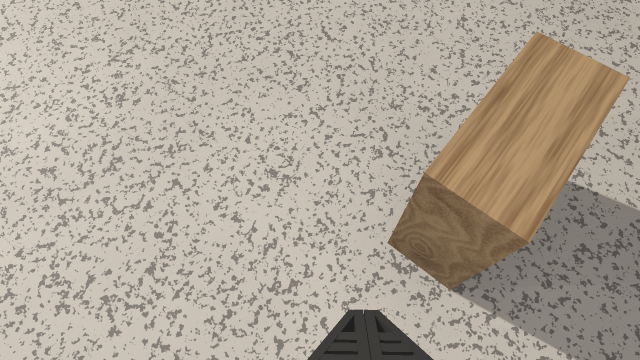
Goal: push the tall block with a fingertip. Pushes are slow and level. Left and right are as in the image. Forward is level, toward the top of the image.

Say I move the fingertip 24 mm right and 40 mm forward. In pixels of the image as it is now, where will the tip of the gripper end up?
[435, 179]

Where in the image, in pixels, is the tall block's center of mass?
[488, 173]

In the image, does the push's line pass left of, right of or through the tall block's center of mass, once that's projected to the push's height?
Left of it

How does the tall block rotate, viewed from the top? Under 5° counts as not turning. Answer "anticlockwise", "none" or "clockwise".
clockwise
